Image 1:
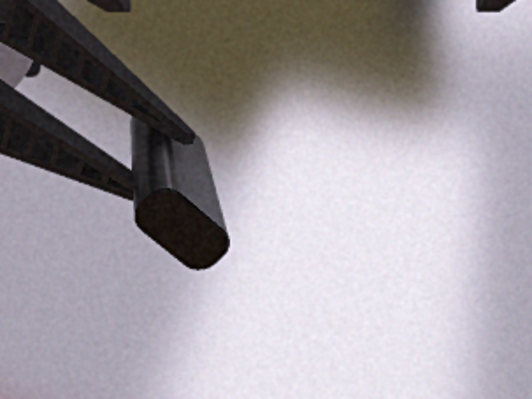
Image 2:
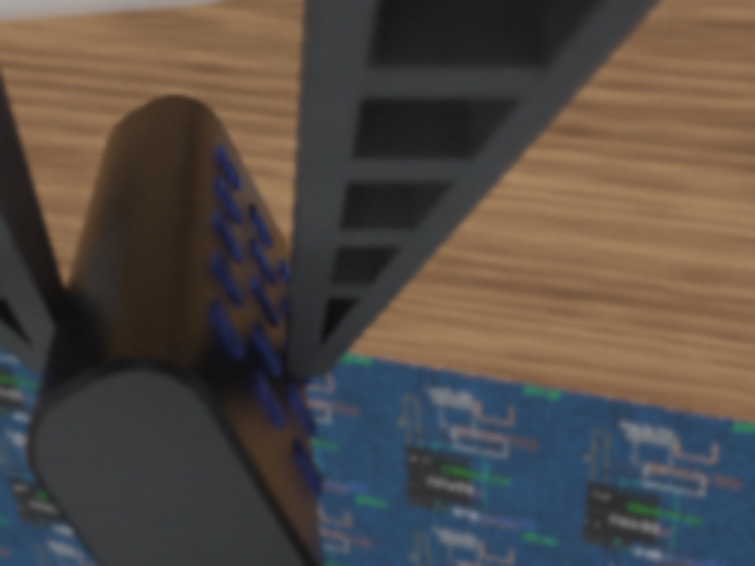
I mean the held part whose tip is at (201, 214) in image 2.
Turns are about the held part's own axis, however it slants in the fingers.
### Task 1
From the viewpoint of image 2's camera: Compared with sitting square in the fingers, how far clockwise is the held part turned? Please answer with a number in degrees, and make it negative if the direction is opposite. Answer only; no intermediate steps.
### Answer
-28
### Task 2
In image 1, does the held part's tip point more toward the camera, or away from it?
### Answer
Toward
